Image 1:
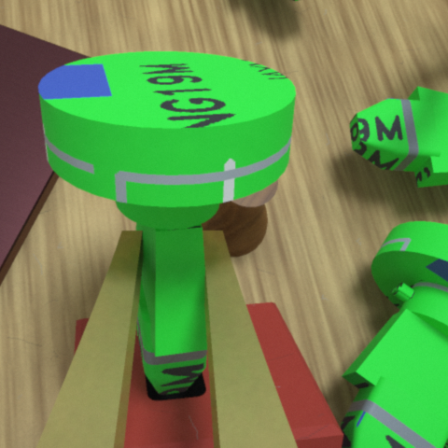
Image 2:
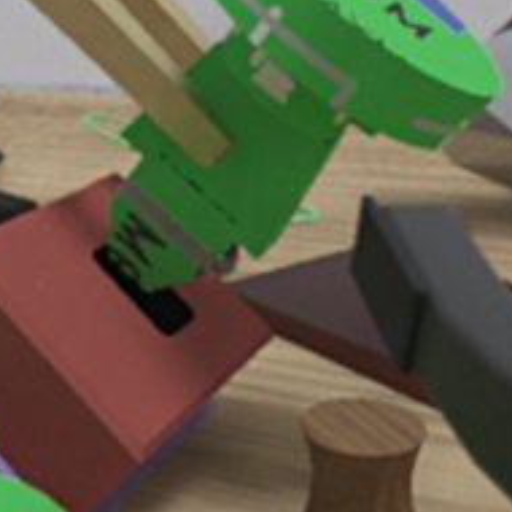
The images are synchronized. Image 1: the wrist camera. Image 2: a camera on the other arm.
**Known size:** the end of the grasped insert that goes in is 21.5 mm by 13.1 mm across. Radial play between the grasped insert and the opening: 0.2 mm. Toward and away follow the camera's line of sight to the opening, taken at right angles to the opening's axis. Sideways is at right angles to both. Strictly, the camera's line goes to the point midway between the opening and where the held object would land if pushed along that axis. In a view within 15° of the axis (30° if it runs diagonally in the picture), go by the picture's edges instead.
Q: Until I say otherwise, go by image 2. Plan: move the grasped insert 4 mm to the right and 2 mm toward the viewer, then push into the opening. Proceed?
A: No. Swing the grasped insert's back end 2° to the right, pivoting on its tip. Turn it 3° clockwise, as seen from its back end. Then make that move, and guide it straight in.
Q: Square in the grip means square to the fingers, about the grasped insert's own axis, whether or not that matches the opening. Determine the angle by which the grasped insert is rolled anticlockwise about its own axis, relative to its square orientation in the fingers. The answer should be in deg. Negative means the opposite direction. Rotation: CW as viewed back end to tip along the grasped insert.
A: 11
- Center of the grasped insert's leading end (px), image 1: [169, 375]
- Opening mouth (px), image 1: [172, 365]
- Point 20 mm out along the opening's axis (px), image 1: [171, 295]
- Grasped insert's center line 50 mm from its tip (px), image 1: [166, 177]
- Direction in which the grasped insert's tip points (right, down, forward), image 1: [0.00, 0.89, 0.46]
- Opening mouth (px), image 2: [143, 285]
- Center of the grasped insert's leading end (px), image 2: [134, 266]
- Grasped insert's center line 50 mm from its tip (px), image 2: [295, 69]
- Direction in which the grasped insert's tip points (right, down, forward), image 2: [-0.49, 0.68, 0.55]
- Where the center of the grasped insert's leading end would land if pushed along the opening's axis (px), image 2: [132, 268]
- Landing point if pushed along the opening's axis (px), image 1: [169, 377]
